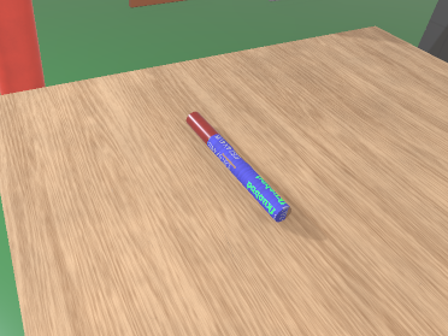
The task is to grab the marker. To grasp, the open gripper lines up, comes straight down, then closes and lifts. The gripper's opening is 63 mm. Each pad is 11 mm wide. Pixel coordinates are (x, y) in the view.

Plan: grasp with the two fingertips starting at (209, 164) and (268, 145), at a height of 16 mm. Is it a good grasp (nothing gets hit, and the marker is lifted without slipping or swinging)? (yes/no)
no
